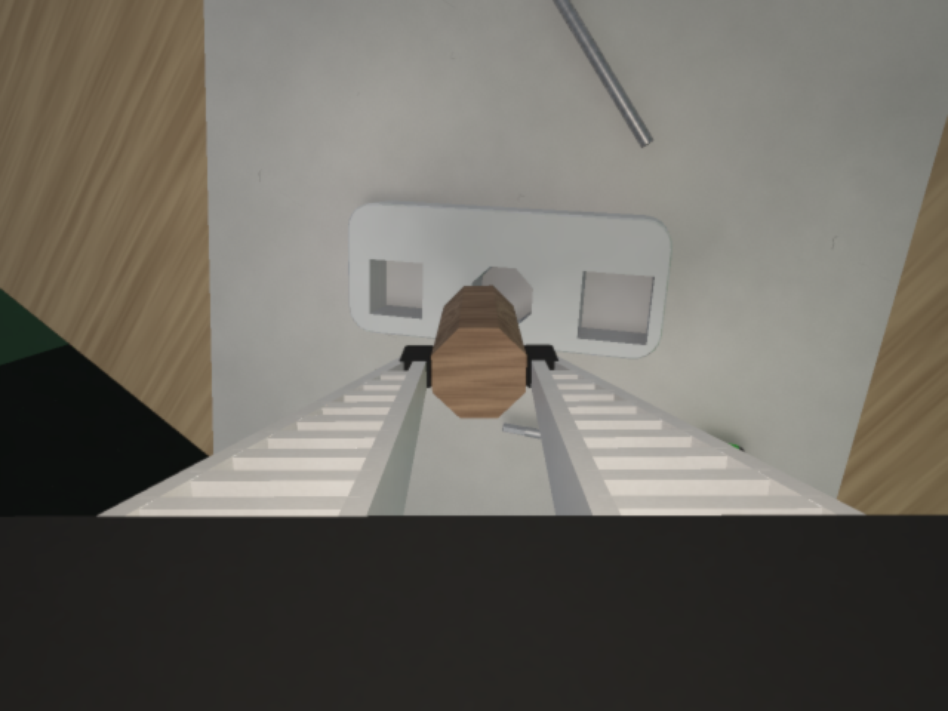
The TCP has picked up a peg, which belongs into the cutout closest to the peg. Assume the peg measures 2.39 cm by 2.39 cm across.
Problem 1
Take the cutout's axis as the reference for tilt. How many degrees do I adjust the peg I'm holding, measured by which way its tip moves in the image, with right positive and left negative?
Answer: 13°
